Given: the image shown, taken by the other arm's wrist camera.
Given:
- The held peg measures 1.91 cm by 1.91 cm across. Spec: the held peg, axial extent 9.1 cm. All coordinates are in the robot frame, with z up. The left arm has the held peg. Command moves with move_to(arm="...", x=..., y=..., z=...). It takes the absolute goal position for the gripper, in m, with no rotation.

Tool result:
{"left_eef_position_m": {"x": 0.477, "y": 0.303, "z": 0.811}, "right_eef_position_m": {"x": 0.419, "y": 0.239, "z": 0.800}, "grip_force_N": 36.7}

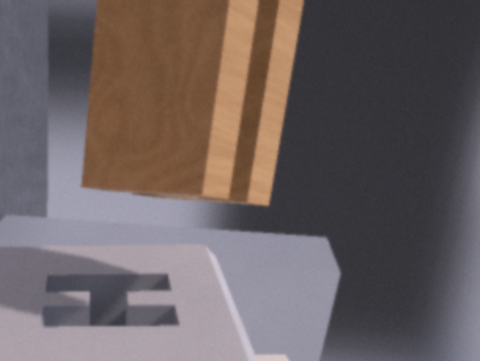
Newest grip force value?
36.7 N

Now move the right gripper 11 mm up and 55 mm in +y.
move_to(arm="right", x=0.419, y=0.294, z=0.811)
